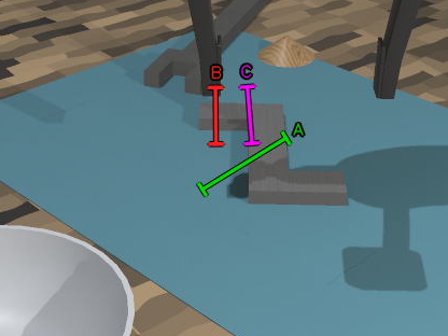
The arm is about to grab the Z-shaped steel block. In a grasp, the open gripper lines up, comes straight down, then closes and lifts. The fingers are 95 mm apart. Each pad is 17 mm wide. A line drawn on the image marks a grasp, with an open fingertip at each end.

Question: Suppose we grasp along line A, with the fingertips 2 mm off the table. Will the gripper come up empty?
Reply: Yes
